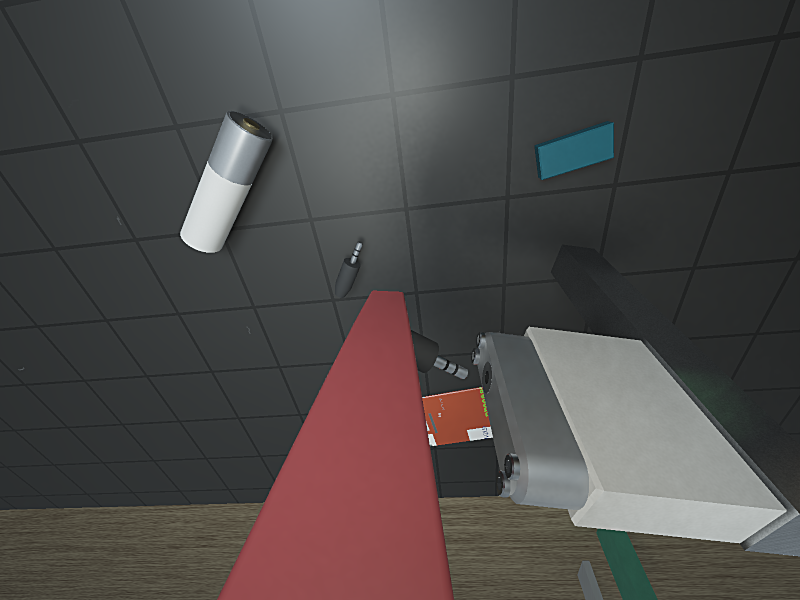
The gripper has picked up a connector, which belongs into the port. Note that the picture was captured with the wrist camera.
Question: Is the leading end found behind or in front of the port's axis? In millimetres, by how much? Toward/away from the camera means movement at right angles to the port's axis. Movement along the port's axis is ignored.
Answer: 0 mm
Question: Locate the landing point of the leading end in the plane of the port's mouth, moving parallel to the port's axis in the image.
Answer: (487, 377)
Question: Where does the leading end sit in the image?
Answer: (465, 374)
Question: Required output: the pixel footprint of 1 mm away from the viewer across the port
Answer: 1.0
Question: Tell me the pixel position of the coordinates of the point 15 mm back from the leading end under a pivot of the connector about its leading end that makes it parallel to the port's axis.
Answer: (419, 369)
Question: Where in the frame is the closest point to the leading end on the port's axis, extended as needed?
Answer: (465, 374)
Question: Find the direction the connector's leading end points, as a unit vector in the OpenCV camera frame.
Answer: [0.85, 0.44, 0.28]
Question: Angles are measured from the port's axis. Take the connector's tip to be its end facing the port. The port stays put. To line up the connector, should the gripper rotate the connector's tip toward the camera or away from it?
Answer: Rotate the tip 19° toward the camera.
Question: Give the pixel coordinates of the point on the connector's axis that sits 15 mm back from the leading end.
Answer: (426, 356)
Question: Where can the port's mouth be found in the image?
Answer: (486, 377)
